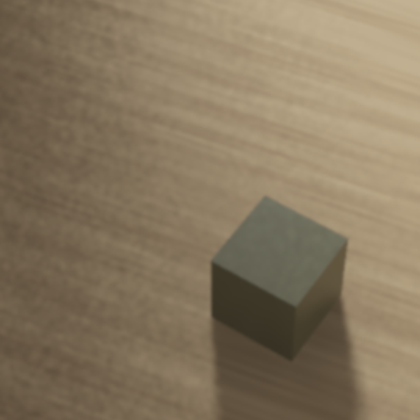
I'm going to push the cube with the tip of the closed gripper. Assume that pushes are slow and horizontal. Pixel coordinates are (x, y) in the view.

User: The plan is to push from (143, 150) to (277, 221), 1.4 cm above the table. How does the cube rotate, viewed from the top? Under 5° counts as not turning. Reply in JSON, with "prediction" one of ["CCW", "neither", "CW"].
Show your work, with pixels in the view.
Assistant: In the view, it goes mostly right.
The center of mass is at (278, 278). Projected to the push's height, it's at (278, 267).
The push's line passes above the center of mass.
Pushing right, above the center of mass, turns it clockwise.
Answer: {"prediction": "CW"}
